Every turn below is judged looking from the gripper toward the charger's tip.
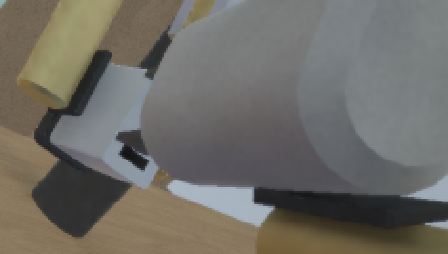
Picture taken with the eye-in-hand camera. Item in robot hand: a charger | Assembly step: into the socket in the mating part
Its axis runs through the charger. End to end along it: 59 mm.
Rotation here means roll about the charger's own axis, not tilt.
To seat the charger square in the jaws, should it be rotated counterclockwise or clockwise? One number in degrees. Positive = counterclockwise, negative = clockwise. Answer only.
28.2
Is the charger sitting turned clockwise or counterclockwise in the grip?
clockwise
